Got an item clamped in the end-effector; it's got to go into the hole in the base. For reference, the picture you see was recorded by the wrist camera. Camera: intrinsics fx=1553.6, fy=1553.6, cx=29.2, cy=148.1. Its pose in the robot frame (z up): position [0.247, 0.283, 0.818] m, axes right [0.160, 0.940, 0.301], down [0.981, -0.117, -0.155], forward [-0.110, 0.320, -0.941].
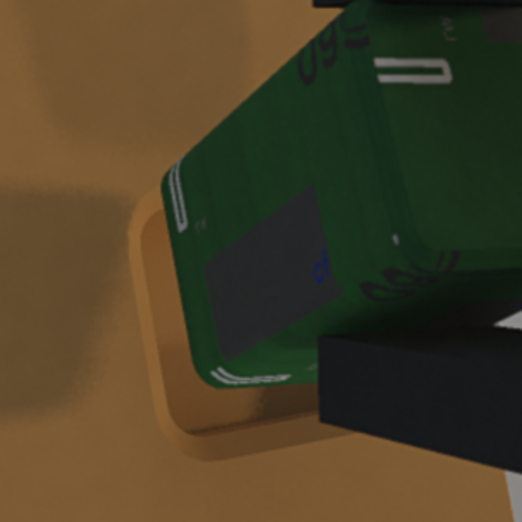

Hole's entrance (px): (267, 308)
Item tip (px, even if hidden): (274, 274)
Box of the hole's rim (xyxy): [142, 180, 388, 443]
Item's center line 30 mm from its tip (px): (494, 127)
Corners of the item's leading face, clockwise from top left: (164, 181), (341, 177), (384, 368), (201, 381)
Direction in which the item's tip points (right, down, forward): [-0.32, 0.38, 0.87]
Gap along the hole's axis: 10.6 mm
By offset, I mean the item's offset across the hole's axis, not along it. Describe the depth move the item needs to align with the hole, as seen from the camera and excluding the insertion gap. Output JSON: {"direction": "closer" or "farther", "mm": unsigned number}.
{"direction": "farther", "mm": 4.2}
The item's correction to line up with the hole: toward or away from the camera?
Away
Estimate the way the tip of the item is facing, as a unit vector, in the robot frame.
[0.22, -0.07, -0.97]
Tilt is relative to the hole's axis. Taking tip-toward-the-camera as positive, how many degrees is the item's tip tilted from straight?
4 degrees
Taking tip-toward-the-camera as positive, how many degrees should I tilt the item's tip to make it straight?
-4 degrees
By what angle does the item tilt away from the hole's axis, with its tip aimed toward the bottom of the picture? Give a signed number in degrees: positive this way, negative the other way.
13
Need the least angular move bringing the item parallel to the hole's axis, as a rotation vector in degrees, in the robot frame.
[4, 13, 0]
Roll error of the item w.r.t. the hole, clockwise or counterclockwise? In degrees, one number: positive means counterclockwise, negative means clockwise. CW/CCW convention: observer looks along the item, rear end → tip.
-5
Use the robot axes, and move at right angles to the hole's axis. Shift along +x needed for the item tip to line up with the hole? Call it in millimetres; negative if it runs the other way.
2.7
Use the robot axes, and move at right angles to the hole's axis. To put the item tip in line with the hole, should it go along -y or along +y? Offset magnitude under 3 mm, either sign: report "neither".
+y
